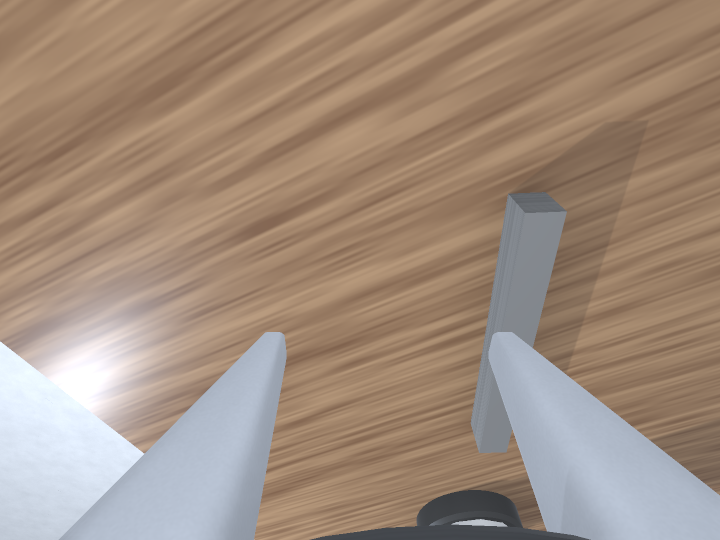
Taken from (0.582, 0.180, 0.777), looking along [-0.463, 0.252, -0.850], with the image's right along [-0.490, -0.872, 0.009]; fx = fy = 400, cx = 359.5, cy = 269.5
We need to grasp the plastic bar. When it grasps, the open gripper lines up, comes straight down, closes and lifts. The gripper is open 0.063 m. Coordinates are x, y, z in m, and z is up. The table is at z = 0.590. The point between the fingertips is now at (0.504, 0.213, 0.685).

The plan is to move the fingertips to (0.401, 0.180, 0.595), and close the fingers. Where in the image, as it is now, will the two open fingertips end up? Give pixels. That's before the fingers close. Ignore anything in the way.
(454, 333) and (559, 333)

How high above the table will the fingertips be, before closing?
0.005 m

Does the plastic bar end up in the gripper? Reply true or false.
true
